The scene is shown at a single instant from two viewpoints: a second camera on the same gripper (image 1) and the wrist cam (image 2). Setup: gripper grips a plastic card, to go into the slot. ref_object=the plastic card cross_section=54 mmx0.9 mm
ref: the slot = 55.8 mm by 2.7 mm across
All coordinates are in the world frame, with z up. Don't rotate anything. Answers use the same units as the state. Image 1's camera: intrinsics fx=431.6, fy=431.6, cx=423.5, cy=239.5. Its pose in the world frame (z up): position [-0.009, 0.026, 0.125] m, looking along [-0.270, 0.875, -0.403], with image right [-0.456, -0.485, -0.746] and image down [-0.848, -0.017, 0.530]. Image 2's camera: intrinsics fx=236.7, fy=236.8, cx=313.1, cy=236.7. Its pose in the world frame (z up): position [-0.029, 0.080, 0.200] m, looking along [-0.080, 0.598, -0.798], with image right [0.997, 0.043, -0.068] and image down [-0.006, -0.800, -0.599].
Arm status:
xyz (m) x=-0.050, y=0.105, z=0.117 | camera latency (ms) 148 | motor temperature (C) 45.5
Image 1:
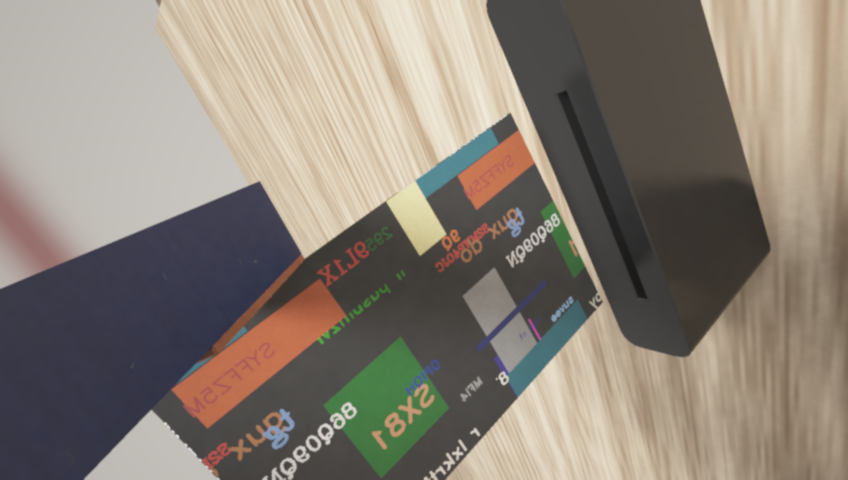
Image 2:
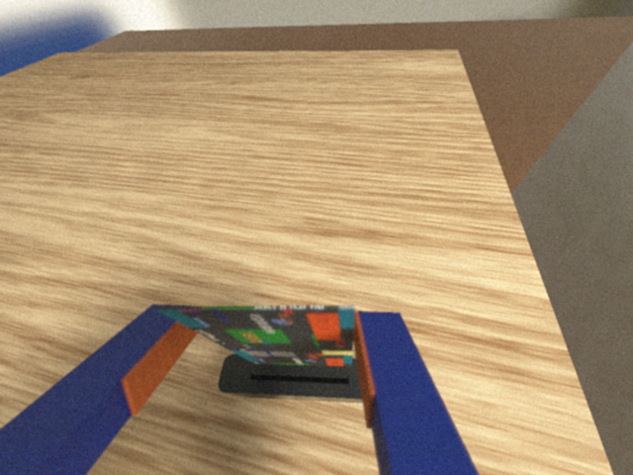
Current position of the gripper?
x=-0.050, y=0.105, z=0.117
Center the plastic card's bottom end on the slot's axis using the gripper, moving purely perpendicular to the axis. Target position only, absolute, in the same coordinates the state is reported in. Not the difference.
x=-0.052, y=0.099, z=0.117
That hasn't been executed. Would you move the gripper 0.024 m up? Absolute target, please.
x=-0.050, y=0.105, z=0.141
